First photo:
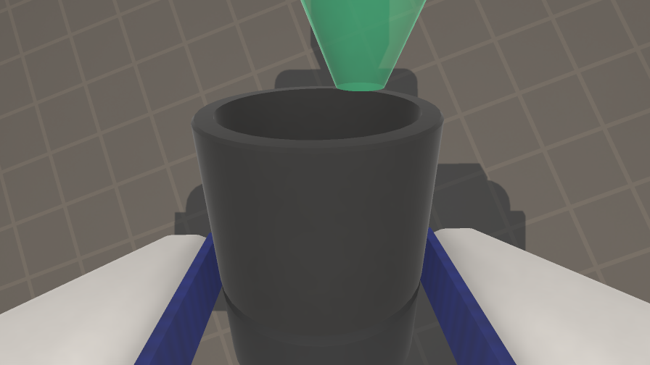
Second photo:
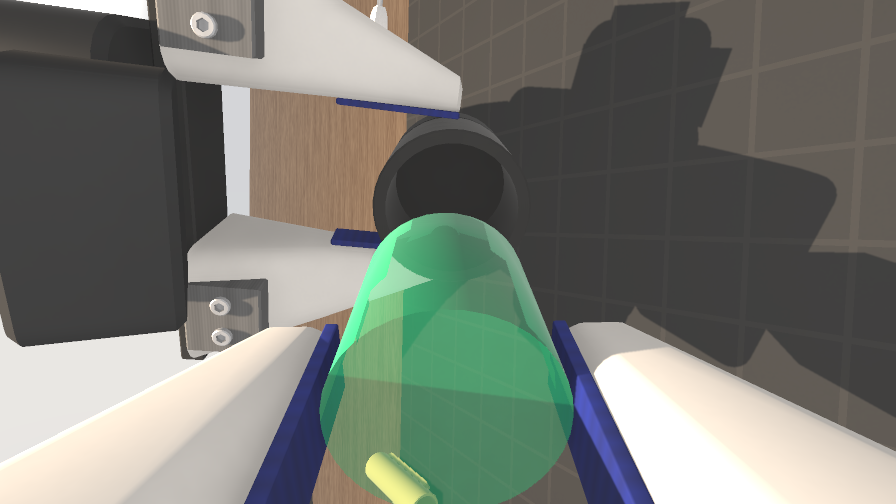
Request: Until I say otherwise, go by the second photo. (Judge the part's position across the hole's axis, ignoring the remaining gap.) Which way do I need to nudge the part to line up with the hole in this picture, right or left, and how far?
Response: Right, 1.7 mm
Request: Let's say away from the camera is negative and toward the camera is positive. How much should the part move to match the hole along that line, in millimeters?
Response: +5.3 mm
